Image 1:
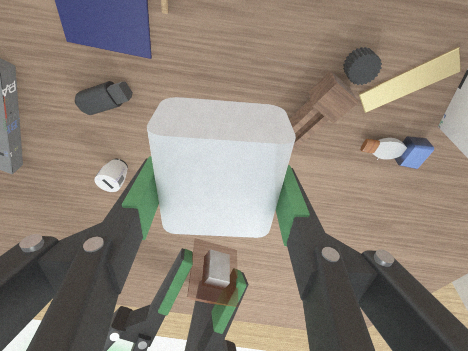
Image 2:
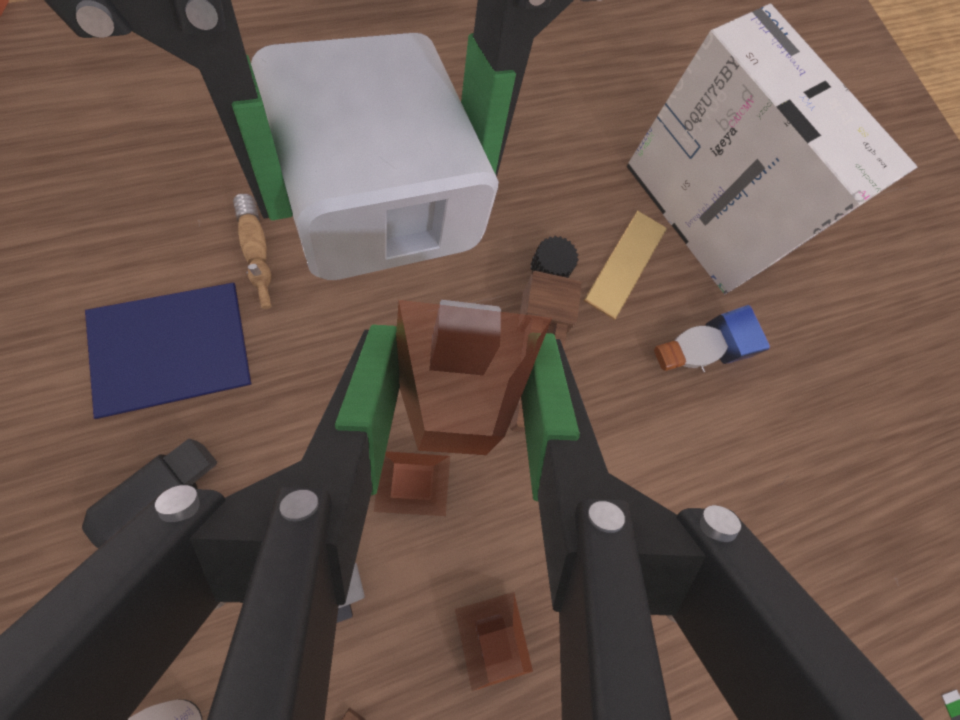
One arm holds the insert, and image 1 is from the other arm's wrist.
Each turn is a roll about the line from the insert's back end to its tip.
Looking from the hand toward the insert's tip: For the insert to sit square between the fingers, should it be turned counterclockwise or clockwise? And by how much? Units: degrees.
8 degrees counterclockwise

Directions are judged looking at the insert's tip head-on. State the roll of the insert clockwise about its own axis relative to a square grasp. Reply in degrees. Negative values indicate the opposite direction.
-8
